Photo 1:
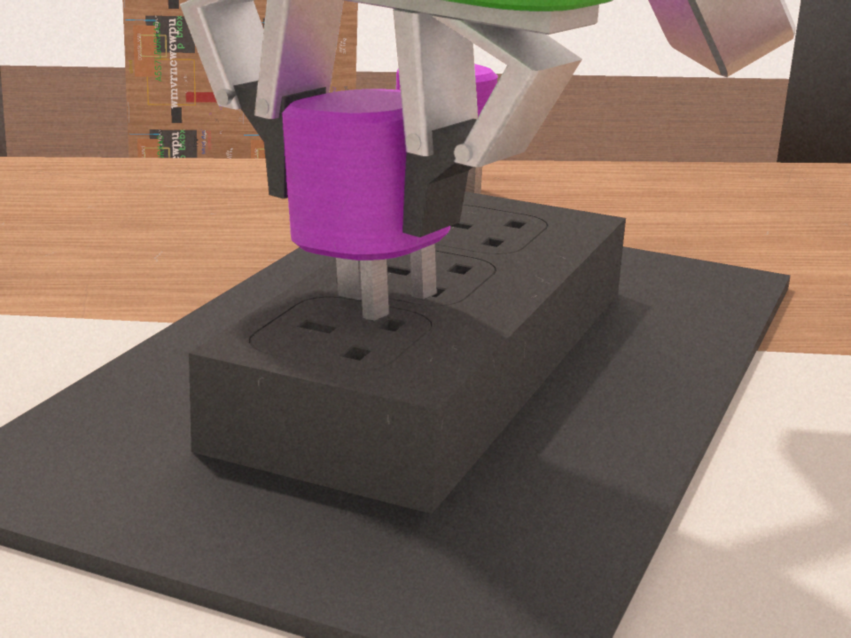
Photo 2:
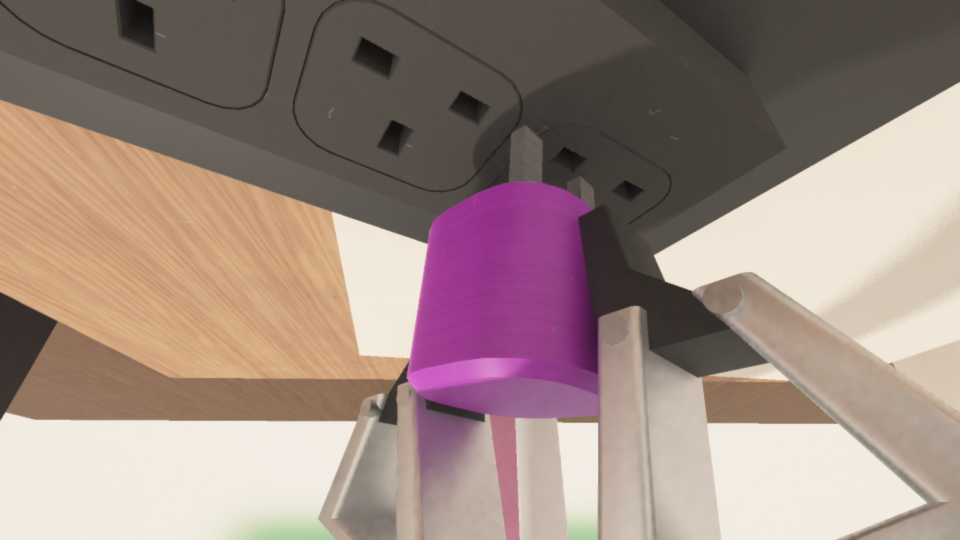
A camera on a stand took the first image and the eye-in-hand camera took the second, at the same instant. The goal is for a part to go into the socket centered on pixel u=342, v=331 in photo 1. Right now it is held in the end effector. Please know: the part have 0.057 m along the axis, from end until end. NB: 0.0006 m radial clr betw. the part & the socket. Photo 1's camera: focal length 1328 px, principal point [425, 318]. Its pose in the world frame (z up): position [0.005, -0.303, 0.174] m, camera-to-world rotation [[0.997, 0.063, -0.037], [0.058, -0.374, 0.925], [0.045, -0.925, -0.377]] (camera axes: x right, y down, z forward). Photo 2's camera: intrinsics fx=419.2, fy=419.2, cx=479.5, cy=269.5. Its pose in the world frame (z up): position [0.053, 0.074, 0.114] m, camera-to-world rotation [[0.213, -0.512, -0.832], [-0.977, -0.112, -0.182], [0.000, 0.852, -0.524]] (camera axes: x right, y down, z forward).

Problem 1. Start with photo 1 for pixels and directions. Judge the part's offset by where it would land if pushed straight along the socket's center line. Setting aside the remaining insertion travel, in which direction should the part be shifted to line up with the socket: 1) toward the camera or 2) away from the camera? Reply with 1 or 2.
1
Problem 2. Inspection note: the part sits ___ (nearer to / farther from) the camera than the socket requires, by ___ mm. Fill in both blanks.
Farther from, 16.4 mm
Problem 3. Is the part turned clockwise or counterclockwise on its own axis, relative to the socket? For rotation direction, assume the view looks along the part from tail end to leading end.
clockwise
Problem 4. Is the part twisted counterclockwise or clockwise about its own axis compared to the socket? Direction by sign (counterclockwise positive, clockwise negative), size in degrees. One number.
-13.6
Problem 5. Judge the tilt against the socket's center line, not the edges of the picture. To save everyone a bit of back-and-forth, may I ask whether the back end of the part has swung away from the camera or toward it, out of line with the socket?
Away
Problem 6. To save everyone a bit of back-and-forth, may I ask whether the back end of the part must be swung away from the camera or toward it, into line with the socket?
Toward
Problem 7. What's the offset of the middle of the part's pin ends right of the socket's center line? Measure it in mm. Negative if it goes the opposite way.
+8.5
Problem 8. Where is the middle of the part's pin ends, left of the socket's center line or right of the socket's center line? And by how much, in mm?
8.5 mm right
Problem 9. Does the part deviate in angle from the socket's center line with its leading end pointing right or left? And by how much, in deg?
4.3 degrees right
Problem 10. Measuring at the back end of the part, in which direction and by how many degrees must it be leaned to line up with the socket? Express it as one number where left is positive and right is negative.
-4.3°
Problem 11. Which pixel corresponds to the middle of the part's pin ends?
[374, 301]
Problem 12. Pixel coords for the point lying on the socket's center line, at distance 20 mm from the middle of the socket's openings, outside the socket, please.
[344, 262]
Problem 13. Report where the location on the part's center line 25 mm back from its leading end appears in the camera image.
[369, 215]
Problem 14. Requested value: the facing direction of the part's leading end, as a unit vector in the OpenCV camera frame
[0.03, 0.95, 0.32]
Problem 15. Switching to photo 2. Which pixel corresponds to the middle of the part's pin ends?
[525, 177]
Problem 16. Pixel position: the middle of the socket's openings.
[574, 196]
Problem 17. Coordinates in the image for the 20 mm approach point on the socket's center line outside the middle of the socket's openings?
[584, 255]
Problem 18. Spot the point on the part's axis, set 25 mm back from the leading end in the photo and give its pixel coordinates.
[522, 261]
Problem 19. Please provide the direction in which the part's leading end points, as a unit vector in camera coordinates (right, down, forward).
[0.08, -0.88, 0.46]
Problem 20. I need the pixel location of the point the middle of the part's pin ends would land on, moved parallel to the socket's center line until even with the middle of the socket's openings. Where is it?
[524, 170]
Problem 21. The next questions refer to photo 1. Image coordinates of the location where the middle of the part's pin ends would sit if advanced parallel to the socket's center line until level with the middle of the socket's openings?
[373, 309]
